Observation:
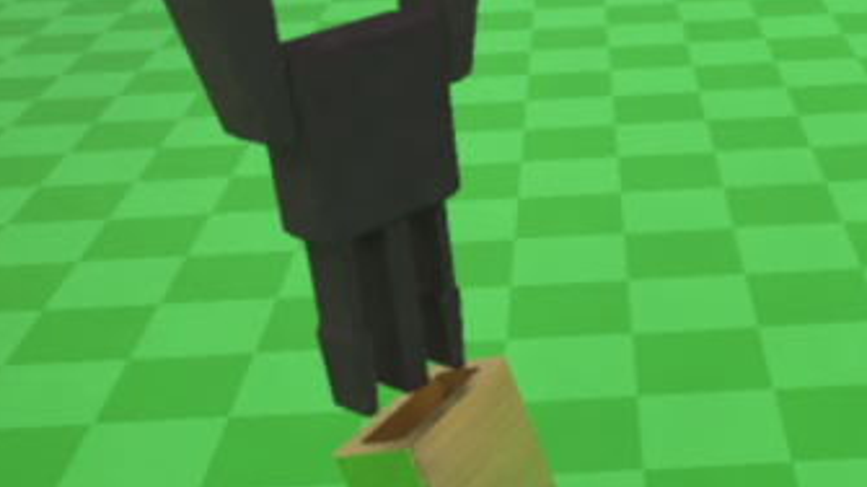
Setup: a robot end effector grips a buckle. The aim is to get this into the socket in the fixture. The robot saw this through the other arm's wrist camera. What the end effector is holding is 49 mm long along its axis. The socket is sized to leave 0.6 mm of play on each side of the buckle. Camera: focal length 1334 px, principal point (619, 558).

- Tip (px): (401, 384)
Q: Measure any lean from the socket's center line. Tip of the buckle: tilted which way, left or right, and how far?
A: 14° to the left
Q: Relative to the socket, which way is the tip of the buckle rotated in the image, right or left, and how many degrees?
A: Left, 14 degrees
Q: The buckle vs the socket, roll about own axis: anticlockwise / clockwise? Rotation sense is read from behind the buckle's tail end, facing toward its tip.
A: Clockwise
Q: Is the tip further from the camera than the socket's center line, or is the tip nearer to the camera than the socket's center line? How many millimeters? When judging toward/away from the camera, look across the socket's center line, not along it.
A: Further, 1.5 mm
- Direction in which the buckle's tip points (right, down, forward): [0.04, 0.82, 0.57]
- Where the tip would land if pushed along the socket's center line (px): (410, 405)
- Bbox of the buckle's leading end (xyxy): [332, 352, 466, 418]
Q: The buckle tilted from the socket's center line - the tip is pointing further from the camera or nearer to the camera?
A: Further
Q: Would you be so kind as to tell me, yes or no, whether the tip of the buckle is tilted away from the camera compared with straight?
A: Yes
